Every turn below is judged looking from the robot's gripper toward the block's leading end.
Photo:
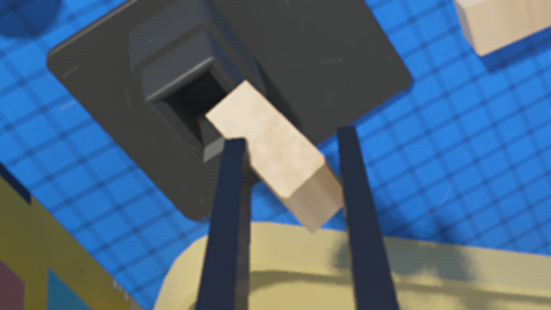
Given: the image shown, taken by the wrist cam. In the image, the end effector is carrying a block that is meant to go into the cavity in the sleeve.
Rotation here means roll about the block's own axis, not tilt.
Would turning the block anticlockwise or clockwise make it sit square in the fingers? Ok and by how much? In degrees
Clockwise, 21°
